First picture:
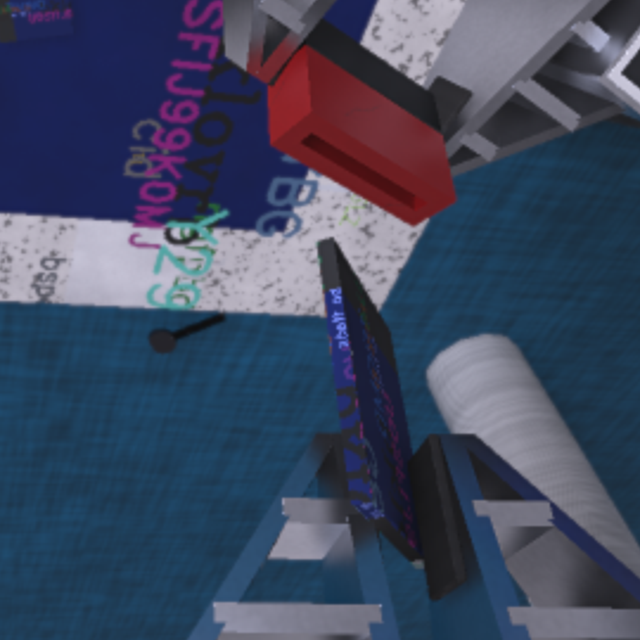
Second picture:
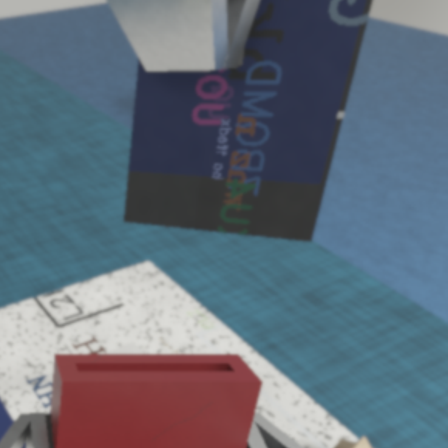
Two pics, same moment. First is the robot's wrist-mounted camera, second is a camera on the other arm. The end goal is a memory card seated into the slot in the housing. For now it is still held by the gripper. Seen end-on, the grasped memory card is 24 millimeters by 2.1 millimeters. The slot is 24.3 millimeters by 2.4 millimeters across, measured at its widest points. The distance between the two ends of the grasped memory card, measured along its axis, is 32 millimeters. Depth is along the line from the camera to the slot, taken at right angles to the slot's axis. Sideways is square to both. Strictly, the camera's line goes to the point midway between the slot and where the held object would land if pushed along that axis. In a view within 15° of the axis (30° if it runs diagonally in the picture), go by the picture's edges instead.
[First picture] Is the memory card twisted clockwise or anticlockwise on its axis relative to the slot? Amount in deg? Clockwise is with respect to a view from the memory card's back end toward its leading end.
Clockwise, 26°

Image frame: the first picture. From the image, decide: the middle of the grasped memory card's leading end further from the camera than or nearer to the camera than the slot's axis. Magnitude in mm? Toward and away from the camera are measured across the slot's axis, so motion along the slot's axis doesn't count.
Nearer, 3.9 mm

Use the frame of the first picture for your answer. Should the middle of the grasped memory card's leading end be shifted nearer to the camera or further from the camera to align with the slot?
Further

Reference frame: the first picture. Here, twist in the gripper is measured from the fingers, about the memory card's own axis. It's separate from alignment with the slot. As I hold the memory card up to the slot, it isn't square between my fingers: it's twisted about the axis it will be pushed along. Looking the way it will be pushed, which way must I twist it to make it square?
Clockwise

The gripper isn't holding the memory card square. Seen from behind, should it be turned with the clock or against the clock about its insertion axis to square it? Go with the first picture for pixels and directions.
It should be turned with the clock.

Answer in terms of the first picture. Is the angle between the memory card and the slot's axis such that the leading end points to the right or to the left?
Left
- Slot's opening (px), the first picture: (366, 173)
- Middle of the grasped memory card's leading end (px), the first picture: (355, 288)
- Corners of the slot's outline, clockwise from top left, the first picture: (299, 142), (311, 132), (428, 203), (415, 211)
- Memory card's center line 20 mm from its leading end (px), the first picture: (379, 433)
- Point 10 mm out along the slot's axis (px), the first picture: (373, 227)
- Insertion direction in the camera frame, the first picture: [0.07, -0.81, 0.58]
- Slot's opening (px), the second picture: (154, 367)
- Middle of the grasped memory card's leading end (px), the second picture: (211, 229)
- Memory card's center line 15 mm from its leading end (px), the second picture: (230, 117)
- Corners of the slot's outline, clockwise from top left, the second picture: (75, 363), (228, 363), (235, 371), (77, 371)
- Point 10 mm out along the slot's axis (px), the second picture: (163, 309)
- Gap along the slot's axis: 22.3 mm
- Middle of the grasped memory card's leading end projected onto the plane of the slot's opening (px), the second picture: (186, 366)
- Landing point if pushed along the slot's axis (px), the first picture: (341, 159)
